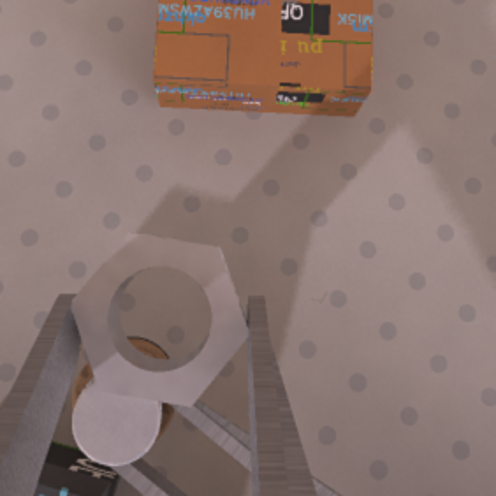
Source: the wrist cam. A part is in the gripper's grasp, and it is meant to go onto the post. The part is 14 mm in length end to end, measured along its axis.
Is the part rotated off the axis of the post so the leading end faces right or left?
right
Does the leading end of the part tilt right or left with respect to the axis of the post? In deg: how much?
4.7 degrees right
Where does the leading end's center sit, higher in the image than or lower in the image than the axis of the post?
higher
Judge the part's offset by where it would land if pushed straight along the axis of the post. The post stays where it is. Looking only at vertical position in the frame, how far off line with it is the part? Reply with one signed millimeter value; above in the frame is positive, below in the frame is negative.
+19 mm
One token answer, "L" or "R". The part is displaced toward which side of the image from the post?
R
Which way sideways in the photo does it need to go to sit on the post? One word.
left
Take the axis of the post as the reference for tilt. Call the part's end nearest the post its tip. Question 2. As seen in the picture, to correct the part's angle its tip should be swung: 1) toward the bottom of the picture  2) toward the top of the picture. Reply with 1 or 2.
1
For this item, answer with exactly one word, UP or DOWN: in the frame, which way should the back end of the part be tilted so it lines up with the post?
UP
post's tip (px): [116, 420]
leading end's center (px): [166, 311]
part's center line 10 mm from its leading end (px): [161, 316]
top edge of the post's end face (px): [117, 377]
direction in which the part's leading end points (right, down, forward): [-0.02, 0.10, 0.99]
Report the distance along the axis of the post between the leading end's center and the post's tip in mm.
Hard to tell from nearly end-on: about 0 to 10 mm. A look from the side would settle it.
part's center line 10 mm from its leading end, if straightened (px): [166, 312]
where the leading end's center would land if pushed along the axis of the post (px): [166, 311]
